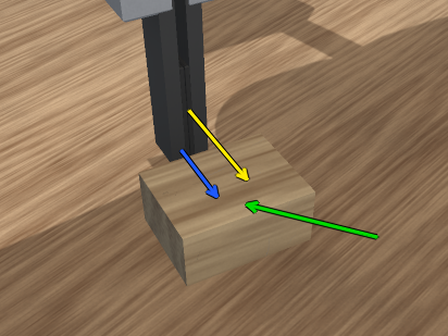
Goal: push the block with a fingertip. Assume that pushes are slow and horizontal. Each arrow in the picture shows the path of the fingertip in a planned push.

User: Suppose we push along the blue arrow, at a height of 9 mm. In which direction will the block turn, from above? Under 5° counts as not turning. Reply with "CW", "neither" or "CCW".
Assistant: neither
